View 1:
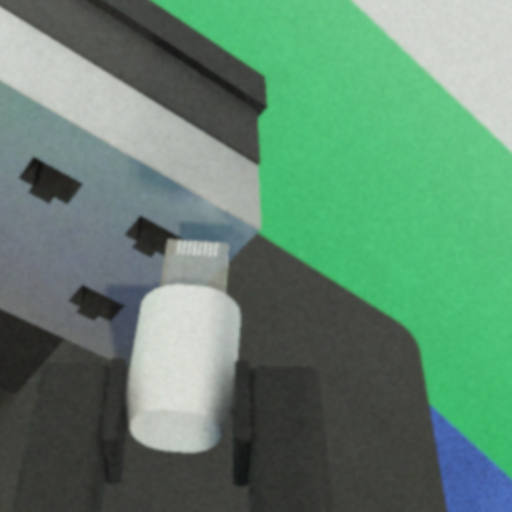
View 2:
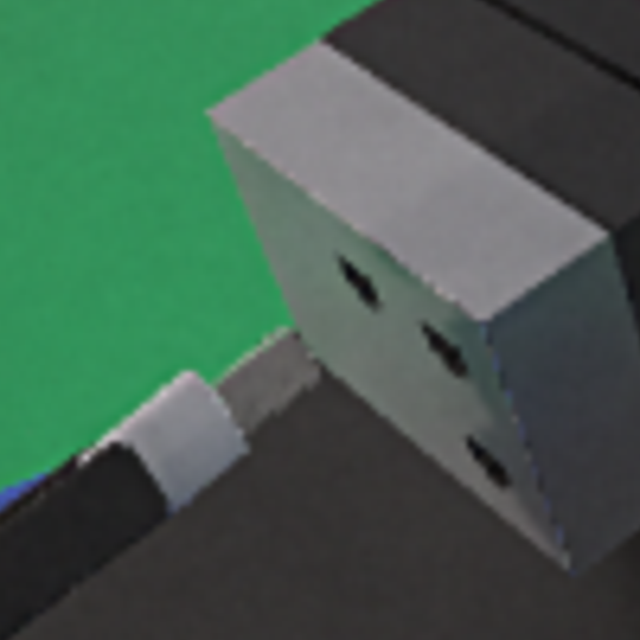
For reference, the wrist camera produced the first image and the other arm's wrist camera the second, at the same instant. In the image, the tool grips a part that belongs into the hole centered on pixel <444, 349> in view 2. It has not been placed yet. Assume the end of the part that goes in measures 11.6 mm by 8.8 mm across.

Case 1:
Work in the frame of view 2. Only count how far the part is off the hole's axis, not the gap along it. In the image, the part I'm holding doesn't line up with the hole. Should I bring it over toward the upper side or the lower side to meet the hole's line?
lower
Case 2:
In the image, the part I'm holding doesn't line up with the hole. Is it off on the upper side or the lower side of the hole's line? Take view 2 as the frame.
upper
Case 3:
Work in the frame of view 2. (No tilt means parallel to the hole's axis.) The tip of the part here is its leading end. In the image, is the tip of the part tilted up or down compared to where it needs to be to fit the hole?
up
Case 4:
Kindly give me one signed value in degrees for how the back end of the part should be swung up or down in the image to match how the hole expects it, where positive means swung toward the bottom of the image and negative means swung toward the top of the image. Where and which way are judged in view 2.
-4°
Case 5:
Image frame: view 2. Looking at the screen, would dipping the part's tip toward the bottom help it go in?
Yes
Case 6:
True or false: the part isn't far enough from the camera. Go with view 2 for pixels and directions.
True
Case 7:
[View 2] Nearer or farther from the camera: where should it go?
farther
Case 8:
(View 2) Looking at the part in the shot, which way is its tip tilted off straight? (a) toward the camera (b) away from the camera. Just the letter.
a
